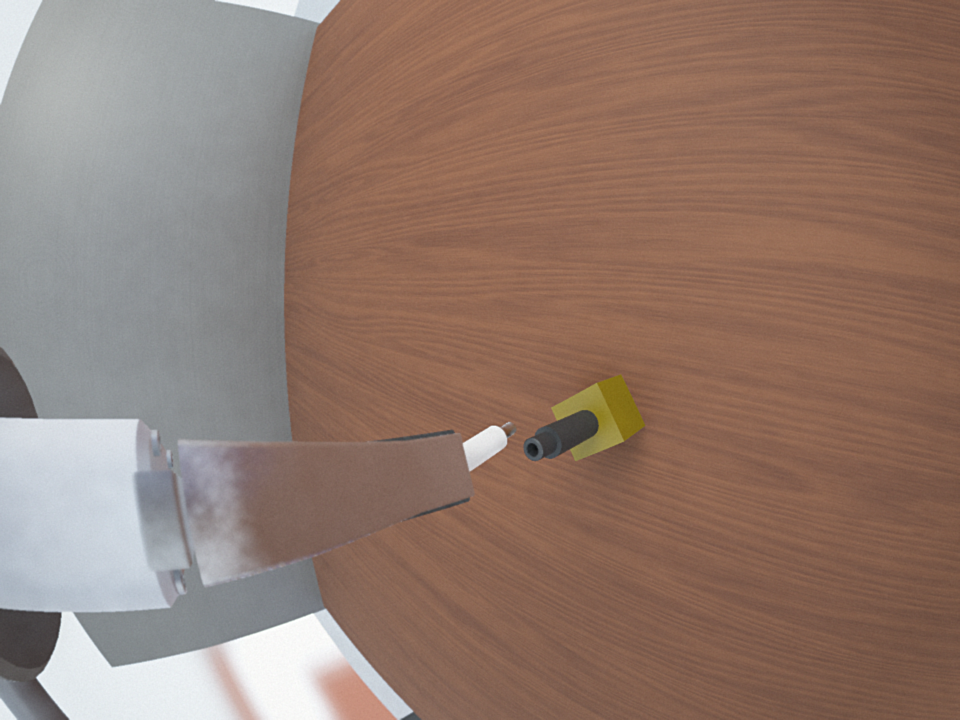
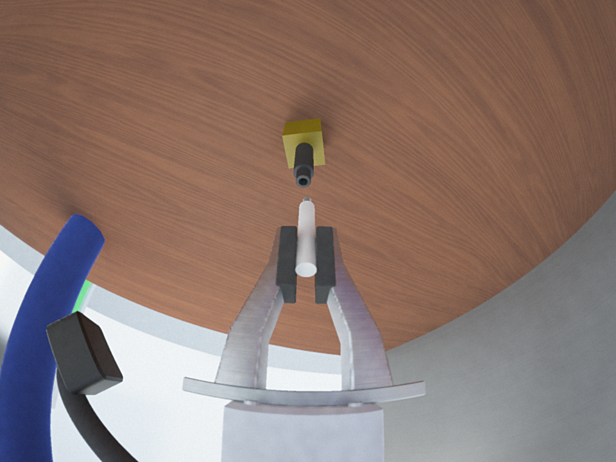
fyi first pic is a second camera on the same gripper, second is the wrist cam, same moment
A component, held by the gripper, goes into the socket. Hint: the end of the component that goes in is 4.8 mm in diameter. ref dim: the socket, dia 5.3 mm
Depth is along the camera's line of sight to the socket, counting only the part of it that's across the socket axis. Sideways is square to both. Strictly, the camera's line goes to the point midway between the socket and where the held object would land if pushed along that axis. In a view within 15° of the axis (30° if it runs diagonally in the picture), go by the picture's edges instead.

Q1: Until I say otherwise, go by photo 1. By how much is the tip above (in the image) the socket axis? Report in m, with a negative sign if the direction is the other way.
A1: 0.0106

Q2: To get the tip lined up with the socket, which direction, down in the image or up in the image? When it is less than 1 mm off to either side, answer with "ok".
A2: down

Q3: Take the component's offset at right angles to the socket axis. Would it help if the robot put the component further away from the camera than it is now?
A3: No

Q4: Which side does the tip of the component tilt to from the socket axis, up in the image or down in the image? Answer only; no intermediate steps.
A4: up

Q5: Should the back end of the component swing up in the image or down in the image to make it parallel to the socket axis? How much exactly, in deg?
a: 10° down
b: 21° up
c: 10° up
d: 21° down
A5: c
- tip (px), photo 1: (511, 427)
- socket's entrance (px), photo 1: (532, 449)
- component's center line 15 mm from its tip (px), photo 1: (485, 444)
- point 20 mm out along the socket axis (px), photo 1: (495, 466)
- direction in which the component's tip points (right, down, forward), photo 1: [0.65, -0.24, 0.72]
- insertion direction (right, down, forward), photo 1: [0.71, -0.08, 0.70]
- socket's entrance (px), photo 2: (303, 181)
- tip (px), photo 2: (307, 199)
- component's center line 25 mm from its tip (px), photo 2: (306, 223)
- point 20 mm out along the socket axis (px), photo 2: (302, 203)
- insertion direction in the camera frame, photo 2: [0.02, -0.70, 0.71]
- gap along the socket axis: 0.0044 m
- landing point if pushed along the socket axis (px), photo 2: (307, 195)
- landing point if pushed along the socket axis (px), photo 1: (519, 425)

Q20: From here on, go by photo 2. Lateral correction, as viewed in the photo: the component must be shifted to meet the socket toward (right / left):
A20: Left
